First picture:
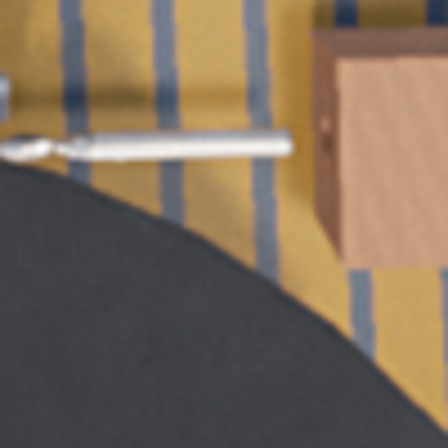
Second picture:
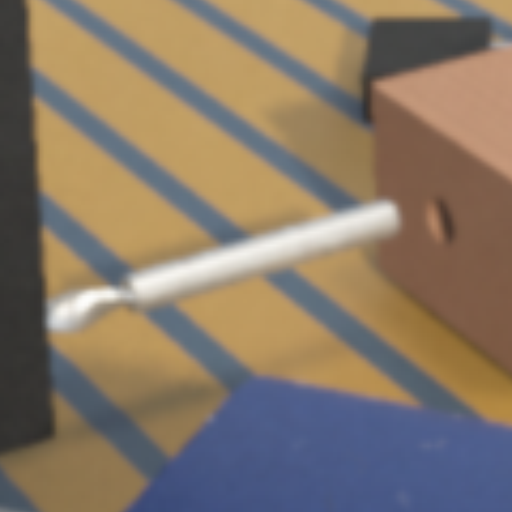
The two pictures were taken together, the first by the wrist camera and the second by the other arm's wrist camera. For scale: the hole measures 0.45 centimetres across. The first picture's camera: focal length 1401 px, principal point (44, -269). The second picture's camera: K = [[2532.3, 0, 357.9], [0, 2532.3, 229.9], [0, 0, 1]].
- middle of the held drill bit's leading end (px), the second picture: (392, 217)
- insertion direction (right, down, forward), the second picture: [0.86, -0.26, 0.43]
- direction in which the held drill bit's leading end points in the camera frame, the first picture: [1.00, -0.02, 0.00]
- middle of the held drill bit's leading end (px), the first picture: (290, 141)
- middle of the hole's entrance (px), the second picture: (440, 221)
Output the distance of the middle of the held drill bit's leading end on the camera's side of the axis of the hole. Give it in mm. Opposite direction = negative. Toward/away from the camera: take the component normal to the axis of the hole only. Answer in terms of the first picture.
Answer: 1.9
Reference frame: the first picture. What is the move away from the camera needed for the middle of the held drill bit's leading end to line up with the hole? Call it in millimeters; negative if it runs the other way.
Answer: 1.9
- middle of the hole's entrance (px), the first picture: (326, 136)
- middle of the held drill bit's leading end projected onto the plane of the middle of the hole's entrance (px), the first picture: (329, 140)
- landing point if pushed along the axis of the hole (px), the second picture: (440, 202)
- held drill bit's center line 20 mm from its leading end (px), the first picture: (141, 144)
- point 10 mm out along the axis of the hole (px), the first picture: (253, 137)
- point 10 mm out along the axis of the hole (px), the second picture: (348, 249)
